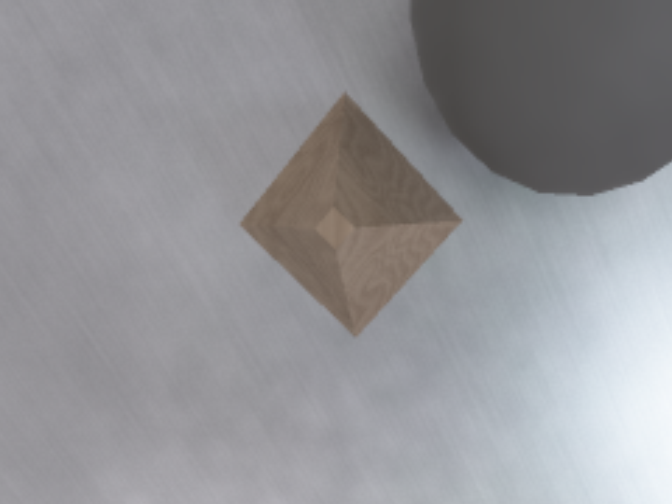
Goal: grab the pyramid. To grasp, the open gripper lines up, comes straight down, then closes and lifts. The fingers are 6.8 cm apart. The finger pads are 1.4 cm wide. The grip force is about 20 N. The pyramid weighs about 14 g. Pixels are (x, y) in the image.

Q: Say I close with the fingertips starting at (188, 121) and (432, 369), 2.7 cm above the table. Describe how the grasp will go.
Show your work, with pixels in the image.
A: Way in: clear.
The fingers overlap it by 1.6 cm from their tips.
Width at the pads: 1.6 cm
Once gripped, the pads press on it about 20° from head-on.
Weight: about 14 g
Center of mass: (346, 223), 0.4 cm horizontally from the middle of where it's gripped
The pads can hold that.
Answer: It's held firmly, and lifts cleanly.
